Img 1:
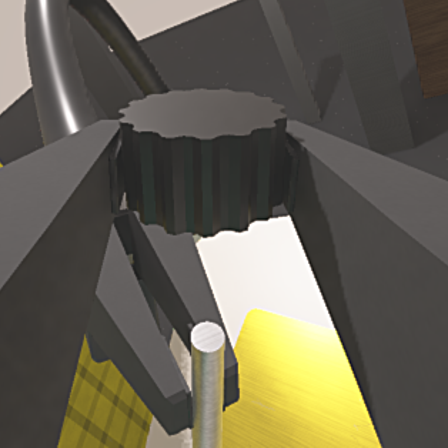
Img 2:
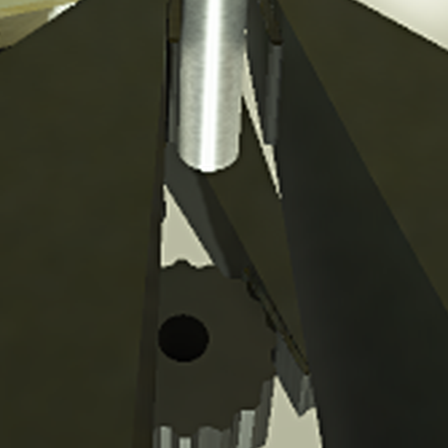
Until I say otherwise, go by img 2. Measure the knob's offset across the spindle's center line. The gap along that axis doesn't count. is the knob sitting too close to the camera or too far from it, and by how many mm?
too far from the camera, 2.6 mm
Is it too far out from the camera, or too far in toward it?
Too far out from the camera, 2.6 mm.
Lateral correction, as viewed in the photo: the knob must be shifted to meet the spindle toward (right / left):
Right
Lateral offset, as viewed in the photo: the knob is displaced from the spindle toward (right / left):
Left
